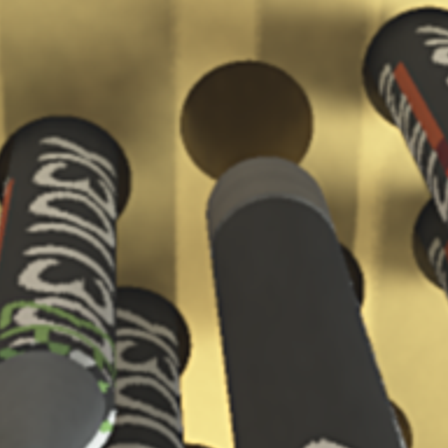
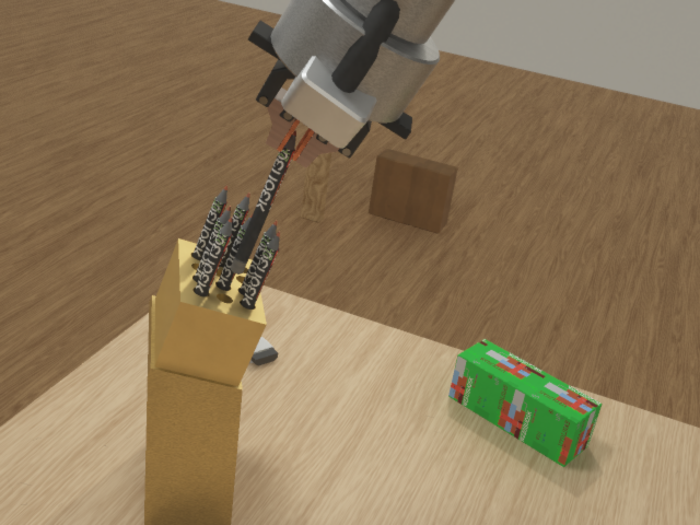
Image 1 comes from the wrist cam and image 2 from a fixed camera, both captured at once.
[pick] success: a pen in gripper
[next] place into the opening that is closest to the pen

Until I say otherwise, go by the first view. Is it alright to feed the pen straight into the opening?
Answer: Yes. It's lined up and straight, so slide it straight in.
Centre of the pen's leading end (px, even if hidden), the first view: (265, 209)
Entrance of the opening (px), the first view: (247, 125)
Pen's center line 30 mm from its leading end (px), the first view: (305, 392)
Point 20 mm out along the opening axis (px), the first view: (265, 206)
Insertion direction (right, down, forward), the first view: [-0.22, -0.38, 0.90]
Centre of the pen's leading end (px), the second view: (236, 271)
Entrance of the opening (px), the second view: (224, 298)
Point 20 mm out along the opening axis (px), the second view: (236, 271)
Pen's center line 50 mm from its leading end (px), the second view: (266, 199)
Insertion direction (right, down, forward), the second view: [-0.40, 0.83, 0.38]
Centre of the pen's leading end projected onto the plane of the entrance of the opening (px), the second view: (224, 298)
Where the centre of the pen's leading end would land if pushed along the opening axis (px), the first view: (247, 129)
